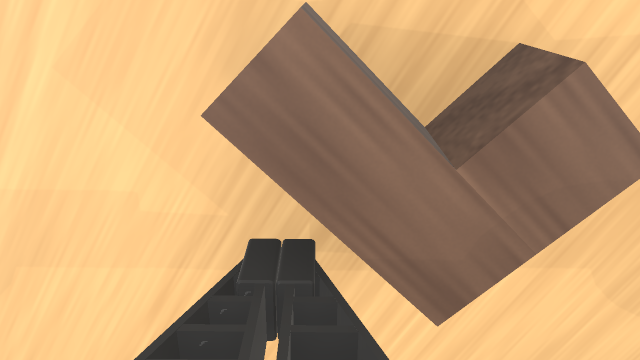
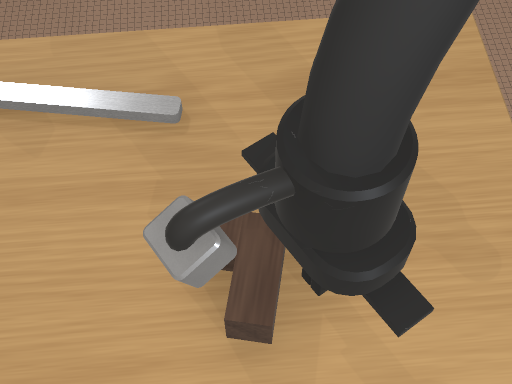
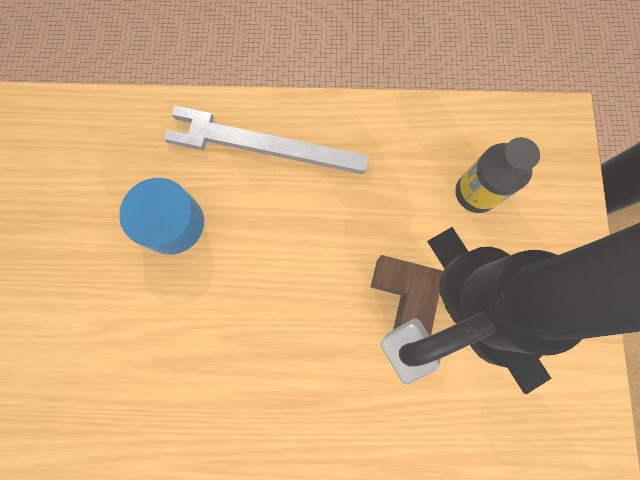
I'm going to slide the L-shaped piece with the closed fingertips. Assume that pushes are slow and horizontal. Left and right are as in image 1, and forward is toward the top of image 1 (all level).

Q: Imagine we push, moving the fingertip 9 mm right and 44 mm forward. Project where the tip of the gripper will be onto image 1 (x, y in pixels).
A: (314, 111)

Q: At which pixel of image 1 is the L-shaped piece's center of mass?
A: (417, 156)

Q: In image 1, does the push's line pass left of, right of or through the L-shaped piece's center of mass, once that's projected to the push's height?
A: Left of it

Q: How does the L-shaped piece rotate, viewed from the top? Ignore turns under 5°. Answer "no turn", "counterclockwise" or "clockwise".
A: clockwise
